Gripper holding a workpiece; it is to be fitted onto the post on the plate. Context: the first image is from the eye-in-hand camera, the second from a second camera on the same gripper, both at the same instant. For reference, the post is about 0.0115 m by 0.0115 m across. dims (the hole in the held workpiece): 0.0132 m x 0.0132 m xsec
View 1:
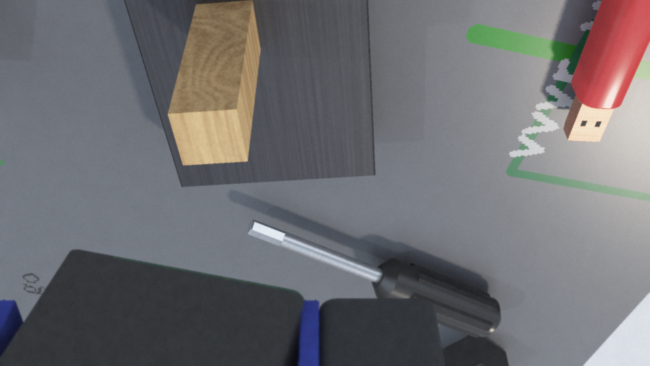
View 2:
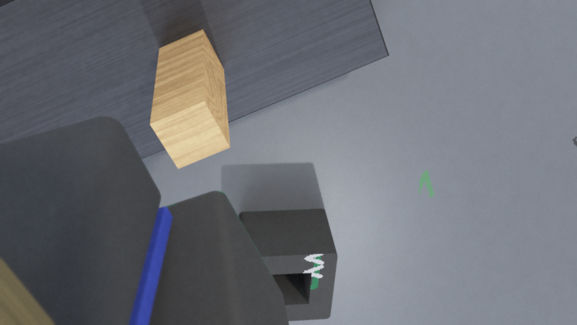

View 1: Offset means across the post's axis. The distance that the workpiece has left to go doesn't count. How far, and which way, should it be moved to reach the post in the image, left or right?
3 mm left
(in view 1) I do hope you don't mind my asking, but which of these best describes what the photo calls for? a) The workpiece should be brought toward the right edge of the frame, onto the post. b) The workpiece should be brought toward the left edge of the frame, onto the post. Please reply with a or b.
b
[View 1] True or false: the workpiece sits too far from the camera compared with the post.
False
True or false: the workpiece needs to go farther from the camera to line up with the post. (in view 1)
True
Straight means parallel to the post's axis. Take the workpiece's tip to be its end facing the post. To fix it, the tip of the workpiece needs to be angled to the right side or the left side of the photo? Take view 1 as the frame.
It needs to be angled to the left side.
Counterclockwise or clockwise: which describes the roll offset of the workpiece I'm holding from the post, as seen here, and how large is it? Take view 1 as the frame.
Clockwise, 5°.
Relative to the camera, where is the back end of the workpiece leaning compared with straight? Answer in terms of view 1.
Away from the camera
